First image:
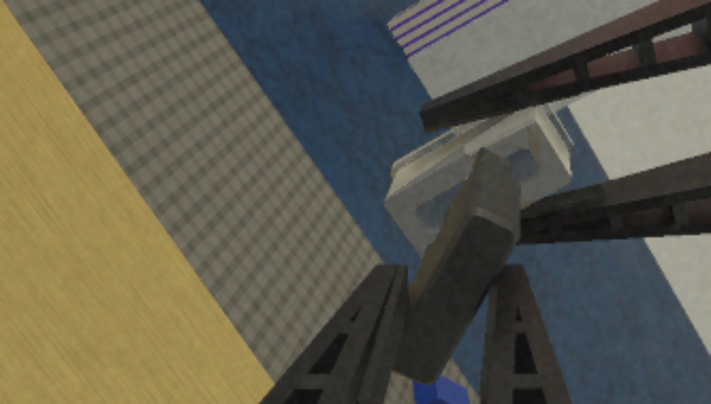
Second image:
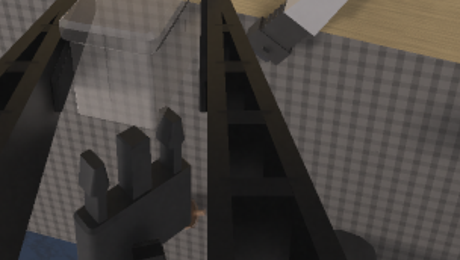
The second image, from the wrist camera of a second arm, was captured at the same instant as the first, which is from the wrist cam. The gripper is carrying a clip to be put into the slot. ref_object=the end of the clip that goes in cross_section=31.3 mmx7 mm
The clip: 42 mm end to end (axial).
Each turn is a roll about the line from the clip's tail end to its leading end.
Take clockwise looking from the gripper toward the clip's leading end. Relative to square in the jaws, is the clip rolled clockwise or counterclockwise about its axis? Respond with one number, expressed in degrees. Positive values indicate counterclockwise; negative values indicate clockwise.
-29
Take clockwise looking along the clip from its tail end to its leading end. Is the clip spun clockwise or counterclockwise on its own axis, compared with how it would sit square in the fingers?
clockwise
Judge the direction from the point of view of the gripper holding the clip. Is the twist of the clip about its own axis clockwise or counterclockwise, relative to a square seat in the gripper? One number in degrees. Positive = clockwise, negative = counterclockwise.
+29
